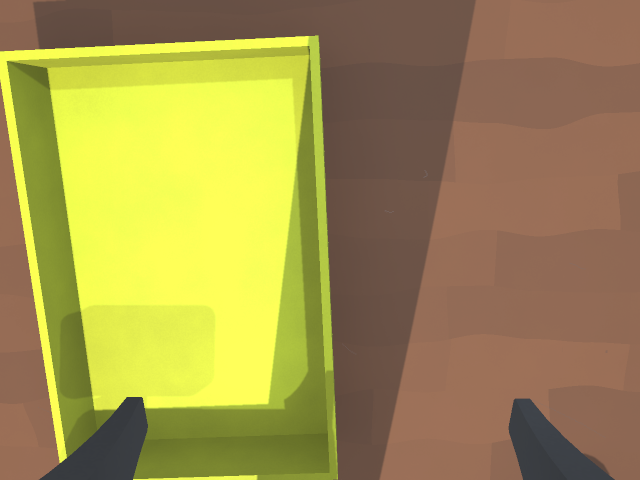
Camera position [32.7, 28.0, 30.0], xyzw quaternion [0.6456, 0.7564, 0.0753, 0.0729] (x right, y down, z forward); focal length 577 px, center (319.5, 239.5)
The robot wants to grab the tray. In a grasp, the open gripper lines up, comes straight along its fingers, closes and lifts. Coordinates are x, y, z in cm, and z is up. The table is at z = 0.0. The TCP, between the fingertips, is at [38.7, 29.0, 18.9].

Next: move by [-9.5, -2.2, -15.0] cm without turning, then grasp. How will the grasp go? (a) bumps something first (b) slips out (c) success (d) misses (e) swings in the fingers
a

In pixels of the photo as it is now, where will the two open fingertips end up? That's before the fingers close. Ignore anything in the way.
[221, 30] and [401, 29]

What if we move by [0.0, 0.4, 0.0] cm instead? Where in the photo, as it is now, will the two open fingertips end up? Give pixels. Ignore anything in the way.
[163, 416] and [528, 417]
